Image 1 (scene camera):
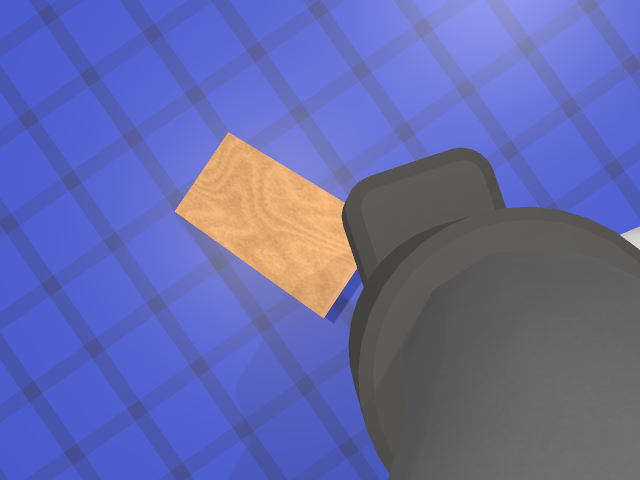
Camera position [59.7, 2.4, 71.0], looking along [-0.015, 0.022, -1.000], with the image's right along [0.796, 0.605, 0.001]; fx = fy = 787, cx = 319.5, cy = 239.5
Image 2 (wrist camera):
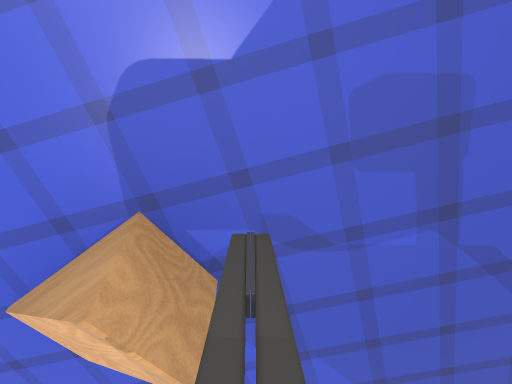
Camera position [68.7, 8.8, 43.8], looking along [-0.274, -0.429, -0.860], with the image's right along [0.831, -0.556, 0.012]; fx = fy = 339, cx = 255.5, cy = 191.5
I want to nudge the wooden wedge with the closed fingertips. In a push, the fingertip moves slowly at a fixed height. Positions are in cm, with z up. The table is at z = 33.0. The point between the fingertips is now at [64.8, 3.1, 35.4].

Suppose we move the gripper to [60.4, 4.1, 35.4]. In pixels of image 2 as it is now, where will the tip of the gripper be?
[127, 282]

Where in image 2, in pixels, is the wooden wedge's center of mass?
[117, 313]

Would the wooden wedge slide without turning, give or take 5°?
No

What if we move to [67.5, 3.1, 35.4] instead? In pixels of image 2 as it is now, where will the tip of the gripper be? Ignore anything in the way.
[325, 202]

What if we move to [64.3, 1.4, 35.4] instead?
[266, 283]
